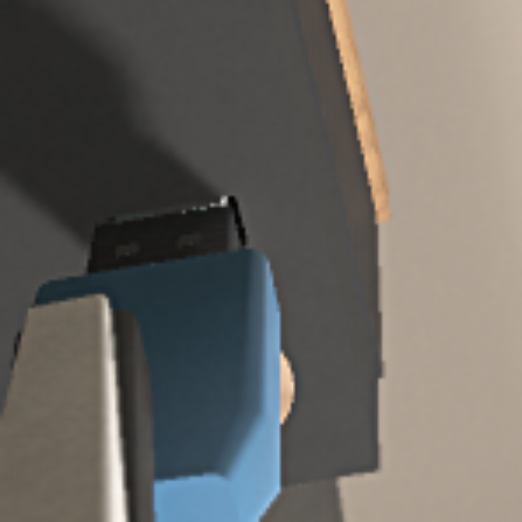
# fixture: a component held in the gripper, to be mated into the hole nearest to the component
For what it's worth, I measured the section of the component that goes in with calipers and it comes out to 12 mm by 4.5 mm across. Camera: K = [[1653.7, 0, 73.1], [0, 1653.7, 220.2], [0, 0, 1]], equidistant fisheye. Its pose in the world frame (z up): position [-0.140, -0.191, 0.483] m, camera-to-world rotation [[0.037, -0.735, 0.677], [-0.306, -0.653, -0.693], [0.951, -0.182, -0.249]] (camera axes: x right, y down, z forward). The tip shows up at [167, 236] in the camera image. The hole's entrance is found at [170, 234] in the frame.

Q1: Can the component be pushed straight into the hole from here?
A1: Not yet. Twist the component 2 deg counterclockwise, as seen from its rear end. Then slide it straight in.

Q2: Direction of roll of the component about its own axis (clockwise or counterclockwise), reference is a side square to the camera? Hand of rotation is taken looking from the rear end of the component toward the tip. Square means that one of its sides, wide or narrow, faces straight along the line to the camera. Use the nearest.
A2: Counterclockwise

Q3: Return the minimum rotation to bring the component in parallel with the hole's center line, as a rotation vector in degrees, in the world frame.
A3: [-1, -2, 0]

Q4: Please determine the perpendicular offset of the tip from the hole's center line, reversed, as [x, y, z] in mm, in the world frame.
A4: [0.0, 0.0, 0.2]

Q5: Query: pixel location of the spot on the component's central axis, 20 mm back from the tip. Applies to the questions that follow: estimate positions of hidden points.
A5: [152, 359]

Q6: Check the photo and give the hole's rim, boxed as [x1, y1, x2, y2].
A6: [92, 193, 249, 273]

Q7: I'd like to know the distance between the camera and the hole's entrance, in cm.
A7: 14.3 cm

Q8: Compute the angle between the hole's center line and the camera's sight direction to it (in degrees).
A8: 28 deg

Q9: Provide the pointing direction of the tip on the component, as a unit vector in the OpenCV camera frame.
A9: [0.11, -0.46, 0.88]

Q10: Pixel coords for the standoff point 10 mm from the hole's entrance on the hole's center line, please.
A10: [159, 291]

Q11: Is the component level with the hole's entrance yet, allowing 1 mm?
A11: Yes

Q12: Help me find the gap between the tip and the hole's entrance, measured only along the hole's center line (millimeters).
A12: 0 mm

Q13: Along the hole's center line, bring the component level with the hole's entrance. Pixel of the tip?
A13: [168, 234]

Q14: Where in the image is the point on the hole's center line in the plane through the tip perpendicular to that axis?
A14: [170, 236]

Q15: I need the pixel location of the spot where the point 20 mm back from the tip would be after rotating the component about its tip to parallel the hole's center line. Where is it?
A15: [143, 359]

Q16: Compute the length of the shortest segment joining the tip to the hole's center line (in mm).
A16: 0 mm
